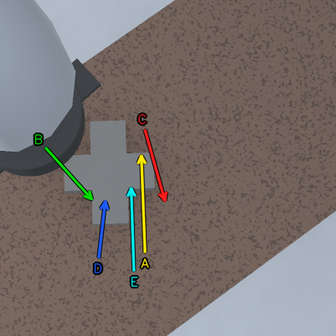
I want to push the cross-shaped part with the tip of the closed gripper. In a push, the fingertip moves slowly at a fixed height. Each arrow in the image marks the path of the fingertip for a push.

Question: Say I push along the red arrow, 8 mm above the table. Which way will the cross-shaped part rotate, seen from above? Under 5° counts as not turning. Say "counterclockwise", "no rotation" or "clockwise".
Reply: clockwise

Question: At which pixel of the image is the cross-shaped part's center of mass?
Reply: (109, 173)

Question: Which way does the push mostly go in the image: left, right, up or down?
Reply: down

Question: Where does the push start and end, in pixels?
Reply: From (145, 130) to (164, 200)
